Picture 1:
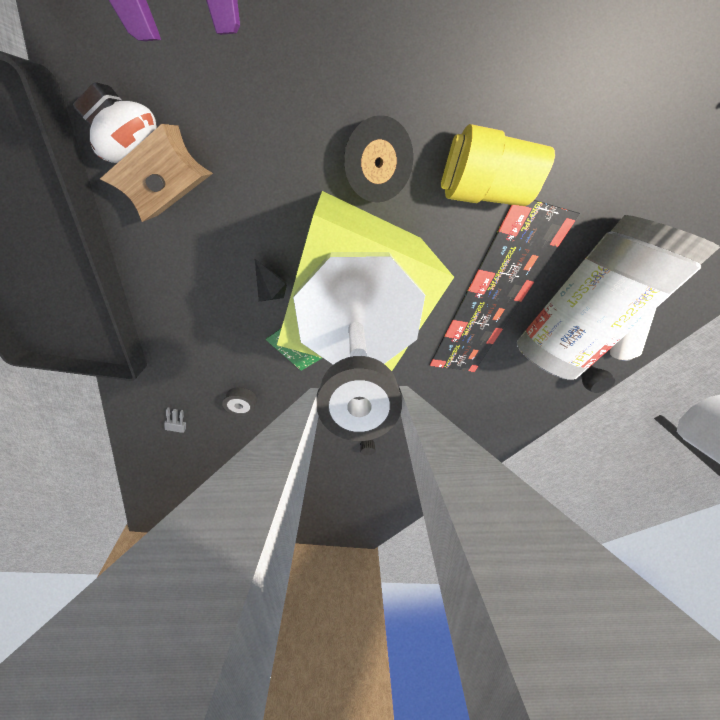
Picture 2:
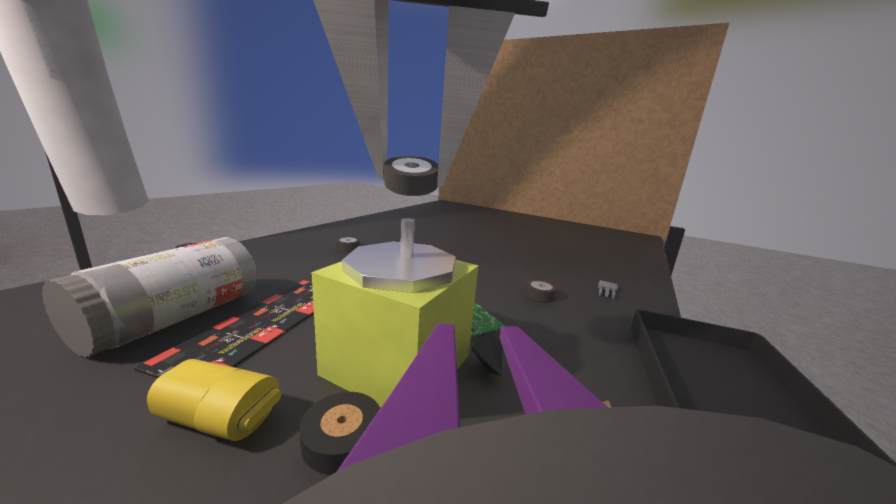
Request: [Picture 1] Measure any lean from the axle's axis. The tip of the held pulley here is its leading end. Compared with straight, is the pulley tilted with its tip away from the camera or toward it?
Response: It's tilted with its tip away from the camera.

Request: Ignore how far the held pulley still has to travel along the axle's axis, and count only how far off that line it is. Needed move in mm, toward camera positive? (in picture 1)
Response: 2.0 mm

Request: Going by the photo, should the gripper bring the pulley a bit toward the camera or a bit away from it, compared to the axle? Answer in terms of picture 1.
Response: A bit toward the camera, 2.0 mm.

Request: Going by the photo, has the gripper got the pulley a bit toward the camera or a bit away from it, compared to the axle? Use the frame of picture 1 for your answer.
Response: A bit away from the camera, 2.0 mm.

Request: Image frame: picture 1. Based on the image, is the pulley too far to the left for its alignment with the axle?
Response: Yes

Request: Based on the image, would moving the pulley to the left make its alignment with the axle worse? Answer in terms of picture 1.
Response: Yes
